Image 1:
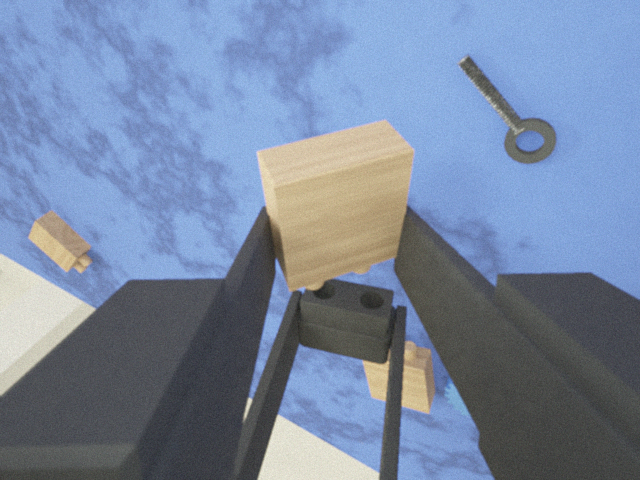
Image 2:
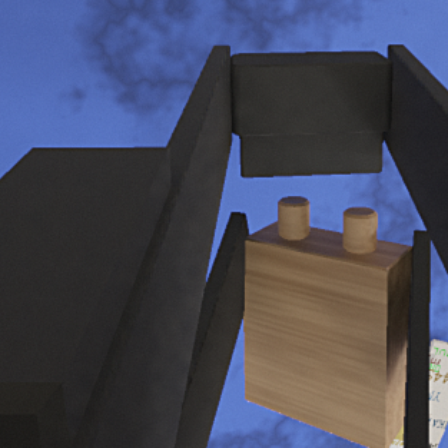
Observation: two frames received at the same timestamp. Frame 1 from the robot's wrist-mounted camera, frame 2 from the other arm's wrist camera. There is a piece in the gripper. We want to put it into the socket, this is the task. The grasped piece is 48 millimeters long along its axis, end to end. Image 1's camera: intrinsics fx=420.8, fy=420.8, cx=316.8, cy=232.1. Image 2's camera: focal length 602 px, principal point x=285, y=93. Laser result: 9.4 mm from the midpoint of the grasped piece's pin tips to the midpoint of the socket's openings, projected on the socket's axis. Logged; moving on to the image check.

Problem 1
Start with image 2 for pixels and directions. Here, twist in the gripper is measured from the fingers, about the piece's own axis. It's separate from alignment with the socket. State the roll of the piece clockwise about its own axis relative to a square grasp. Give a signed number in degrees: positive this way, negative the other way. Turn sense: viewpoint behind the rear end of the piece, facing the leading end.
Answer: -19
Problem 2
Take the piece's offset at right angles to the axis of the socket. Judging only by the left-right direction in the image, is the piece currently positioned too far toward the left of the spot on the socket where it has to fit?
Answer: No
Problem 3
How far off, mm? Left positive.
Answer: -3.8 mm
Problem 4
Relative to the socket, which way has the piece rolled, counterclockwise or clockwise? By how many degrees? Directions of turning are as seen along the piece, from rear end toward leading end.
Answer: 36° counterclockwise
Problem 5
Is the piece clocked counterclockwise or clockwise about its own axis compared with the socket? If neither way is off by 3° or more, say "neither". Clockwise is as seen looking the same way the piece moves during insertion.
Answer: Counterclockwise
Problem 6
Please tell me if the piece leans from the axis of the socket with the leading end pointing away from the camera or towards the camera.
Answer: Away
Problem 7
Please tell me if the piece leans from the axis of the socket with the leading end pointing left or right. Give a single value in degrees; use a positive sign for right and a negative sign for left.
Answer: 0
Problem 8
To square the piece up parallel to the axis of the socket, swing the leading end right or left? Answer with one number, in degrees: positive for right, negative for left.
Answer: 0
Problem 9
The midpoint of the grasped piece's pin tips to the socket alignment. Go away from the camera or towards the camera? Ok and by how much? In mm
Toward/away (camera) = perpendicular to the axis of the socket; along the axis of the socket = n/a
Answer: 0.5 mm towards
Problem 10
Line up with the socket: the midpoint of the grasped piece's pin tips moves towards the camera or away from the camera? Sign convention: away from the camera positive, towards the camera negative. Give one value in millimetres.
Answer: -0.5
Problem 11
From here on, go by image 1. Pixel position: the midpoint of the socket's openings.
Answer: x=347, y=295
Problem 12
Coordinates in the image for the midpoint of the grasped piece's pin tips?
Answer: x=336, y=273
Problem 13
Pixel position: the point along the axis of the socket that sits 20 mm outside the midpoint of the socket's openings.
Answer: x=349, y=251
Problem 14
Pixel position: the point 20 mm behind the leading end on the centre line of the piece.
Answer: x=336, y=231
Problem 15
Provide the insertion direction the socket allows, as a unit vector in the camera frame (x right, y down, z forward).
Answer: [0.02, 0.76, 0.65]
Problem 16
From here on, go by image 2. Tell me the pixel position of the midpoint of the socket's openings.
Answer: x=308, y=165
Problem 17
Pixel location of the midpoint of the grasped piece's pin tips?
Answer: x=325, y=205
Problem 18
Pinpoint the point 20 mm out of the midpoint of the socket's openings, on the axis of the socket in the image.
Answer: x=308, y=249
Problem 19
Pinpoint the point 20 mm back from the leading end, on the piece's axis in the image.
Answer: x=325, y=290
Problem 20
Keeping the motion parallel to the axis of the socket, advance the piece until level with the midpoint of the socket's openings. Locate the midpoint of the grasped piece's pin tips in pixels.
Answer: x=326, y=165
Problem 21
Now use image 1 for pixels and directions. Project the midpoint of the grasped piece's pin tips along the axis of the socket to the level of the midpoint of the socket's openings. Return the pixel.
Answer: x=336, y=293
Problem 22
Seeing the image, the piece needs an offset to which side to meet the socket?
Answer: The right
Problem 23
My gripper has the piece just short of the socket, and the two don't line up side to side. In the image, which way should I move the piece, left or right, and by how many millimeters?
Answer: Right, 3.8 mm
